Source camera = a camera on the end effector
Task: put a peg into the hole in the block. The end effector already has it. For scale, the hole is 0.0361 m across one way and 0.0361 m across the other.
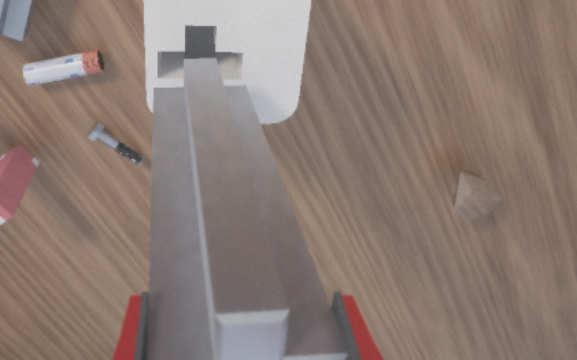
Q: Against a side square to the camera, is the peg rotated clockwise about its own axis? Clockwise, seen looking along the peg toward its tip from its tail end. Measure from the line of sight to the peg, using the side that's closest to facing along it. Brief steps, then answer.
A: Across its tip, its midline runs from (157, 100) to (241, 98)
Square to the camera, that would run from (157, 106) to (241, 92)
So it's rolled about 9° clockwise
Final answer: yes
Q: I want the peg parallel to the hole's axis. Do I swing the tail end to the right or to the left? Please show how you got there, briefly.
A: Tip at (199, 99)
50 mm back along its center line: (212, 173)
If it were straight, that would be at (200, 178)
The difference has a component of 11.4 px to the right
At about 3.31 px/mm, that's 11.4 / 3.31 = 3.4 mm
Its tail end leans asin(3.4 / 50) = 4° that way, so its tip points to the left
Final answer: left
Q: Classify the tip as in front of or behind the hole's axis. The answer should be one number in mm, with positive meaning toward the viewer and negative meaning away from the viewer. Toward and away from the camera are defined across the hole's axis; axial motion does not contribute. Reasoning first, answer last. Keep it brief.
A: Tip at (199, 99), hole at (199, 65)
Gap along the axis ≈ 21.6 mm
Pushed straight in, it lands at (199, 75)
Its miss has a component of 10.0 px away from the viewer
Scale that way ≈ 2.1 px/mm
Offset = 10.0 / 2.1 = 4.8 mm
Final answer: -4.8
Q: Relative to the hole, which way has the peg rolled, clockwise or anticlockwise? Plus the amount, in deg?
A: 1° anticlockwise
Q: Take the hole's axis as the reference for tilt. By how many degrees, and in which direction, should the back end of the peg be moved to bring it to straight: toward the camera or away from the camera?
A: 2°, away from the camera
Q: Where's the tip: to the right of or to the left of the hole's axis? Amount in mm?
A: 0.4 mm left
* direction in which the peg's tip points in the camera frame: [-0.07, -0.42, 0.90]
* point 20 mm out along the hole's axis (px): (200, 86)
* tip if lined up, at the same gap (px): (200, 88)
